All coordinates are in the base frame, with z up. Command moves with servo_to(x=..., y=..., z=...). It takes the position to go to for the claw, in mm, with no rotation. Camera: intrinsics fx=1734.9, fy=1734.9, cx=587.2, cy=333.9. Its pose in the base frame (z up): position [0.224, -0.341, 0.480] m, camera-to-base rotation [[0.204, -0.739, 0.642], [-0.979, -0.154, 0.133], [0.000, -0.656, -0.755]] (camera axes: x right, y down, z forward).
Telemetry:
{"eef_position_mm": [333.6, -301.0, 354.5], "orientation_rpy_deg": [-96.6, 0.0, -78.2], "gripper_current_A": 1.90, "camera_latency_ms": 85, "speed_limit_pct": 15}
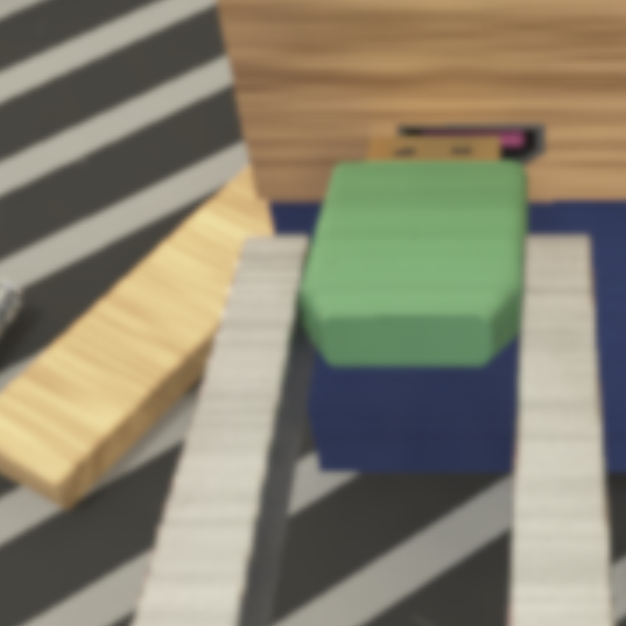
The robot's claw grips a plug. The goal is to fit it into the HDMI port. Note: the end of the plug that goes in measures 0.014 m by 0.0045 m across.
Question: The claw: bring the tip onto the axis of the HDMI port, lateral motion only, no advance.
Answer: servo_to(x=334.4, y=-304.7, z=354.1)
